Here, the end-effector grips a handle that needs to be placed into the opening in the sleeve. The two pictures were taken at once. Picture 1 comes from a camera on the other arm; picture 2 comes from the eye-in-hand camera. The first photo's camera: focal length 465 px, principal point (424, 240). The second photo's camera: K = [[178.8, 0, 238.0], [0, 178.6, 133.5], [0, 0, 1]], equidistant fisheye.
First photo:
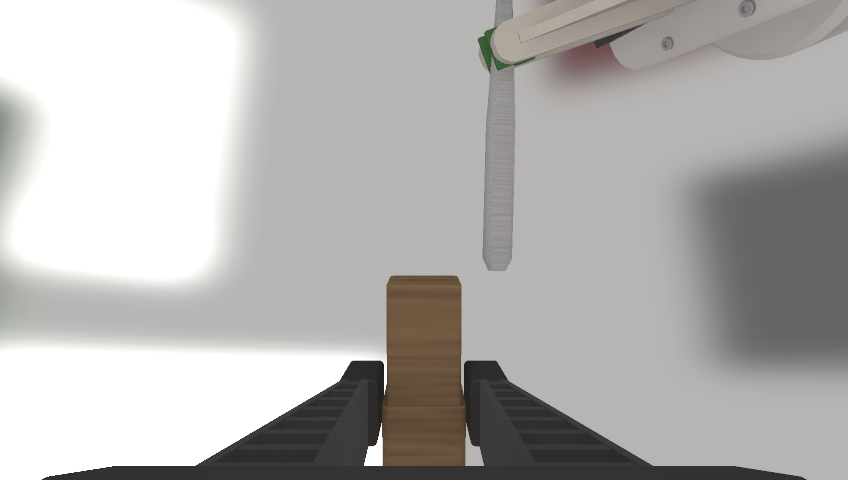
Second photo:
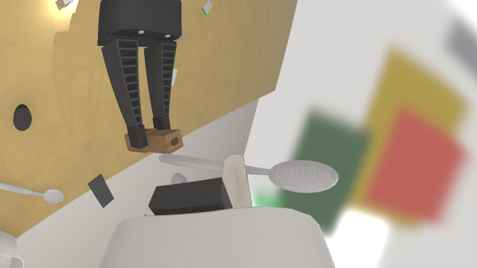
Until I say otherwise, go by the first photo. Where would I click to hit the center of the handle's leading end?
(496, 270)
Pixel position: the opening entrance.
(424, 279)
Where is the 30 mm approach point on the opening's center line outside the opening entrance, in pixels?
(424, 182)
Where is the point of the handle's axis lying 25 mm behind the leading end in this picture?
(499, 192)
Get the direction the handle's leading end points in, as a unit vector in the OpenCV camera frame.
[-0.02, 1.00, 0.05]
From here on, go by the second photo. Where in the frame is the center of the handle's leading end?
(160, 157)
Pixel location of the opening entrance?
(174, 141)
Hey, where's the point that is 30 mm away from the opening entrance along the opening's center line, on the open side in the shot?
(200, 142)
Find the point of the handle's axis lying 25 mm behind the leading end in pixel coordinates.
(182, 160)
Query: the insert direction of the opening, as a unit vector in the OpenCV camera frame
[-0.92, 0.00, 0.39]
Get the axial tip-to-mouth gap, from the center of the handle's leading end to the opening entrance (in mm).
2.1 mm
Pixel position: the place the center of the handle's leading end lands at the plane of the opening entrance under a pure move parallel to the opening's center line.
(159, 157)
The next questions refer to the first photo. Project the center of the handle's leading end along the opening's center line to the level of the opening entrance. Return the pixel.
(496, 276)
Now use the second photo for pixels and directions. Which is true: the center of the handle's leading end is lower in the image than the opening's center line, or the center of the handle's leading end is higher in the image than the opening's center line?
lower
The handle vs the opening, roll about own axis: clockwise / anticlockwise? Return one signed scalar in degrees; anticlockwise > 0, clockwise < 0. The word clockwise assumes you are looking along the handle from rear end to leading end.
+11
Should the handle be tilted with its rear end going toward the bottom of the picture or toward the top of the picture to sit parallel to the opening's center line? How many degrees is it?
up, 2°
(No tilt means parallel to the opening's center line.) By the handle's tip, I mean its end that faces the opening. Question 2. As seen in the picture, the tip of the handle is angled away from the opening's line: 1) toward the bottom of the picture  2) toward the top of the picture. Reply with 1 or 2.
2
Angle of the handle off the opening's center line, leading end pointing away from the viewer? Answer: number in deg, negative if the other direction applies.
0
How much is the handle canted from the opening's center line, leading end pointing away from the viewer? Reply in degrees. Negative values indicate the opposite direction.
0
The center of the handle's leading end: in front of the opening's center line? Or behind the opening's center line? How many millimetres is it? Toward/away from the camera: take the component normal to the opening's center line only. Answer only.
in front, 18.9 mm
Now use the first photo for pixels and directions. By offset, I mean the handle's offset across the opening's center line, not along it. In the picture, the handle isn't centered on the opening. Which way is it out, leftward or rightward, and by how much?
Rightward, 22.8 mm
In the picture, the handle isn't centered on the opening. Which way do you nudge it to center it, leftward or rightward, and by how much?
Leftward, 22.8 mm
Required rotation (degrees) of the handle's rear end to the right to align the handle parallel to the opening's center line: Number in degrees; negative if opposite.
-1
